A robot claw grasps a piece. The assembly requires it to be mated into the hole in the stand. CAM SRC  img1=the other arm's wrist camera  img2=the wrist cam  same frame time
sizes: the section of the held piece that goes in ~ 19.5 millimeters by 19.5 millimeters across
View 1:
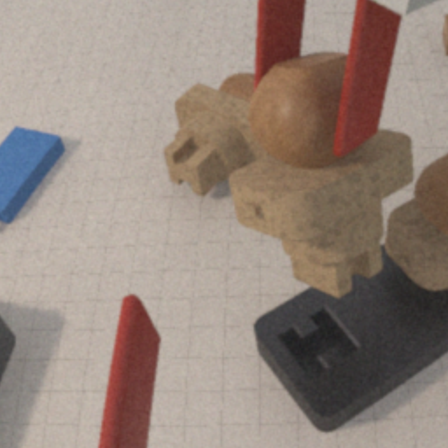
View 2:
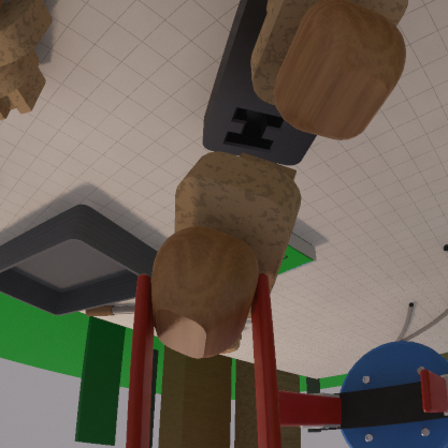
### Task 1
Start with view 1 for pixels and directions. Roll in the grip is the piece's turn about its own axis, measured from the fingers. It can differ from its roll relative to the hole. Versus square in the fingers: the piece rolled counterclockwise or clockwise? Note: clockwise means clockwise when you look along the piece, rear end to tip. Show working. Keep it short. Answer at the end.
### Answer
Across its tip, its midline runs from (317, 288) to (358, 262)
Square in the fingers, that would run from (318, 289) to (356, 261)
So it's rolled about 4° clockwise
Answer: clockwise
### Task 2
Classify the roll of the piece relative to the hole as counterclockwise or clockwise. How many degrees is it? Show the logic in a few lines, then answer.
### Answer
Across its tip, its midline runs from (317, 288) to (358, 262)
Matched to the hole, that would run from (313, 286) to (362, 264)
So it's rolled about 11° counterclockwise
Answer: counterclockwise, 11°
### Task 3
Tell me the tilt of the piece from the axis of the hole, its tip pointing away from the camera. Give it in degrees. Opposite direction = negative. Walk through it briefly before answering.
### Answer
If it were straight, the piece would be seen about 35° from end-on
It's seen about 59° from end-on
Its rear end leans 59 - 35 = 24° away from the camera, so its tip points toward the camera
Answer: -24
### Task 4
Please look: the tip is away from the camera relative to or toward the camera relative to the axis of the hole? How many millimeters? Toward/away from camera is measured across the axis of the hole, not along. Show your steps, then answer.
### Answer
View 1: tip at (338, 275), hole at (317, 340)
View 2: tip at (265, 182), hole at (254, 131)
Let g be the gap along the axis, d the offset away from view 1's camera, and s the offset to the right in view 1
s ≈ 6.3 mm
In view 1 it looks 20.0 mm out along the axis: 0.48 g + 0.88 d - 0.03 s = 20.0
In view 2 it looks 18.1 mm out along the axis: 0.69 g - 0.6 d - 0.4 s = 18.1
Solving: g = 33.8 mm, d = 4.5 mm
Answer: away, 4.5 mm
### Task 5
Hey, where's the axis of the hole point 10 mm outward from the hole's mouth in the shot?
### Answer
(317, 325)
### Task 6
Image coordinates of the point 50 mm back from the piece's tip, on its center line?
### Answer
(318, 119)
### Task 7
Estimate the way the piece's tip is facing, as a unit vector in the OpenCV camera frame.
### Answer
[0.10, 0.85, 0.52]
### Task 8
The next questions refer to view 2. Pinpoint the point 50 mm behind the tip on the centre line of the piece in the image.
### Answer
(208, 285)
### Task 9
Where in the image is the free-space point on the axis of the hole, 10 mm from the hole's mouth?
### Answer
(255, 148)
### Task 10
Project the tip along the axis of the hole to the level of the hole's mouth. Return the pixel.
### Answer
(260, 118)
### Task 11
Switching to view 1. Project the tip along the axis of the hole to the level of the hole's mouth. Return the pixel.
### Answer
(336, 329)
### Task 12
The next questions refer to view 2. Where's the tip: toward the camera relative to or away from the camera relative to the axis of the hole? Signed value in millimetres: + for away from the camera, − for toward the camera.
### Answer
-7.2
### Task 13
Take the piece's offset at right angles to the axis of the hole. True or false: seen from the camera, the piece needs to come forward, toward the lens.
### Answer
False
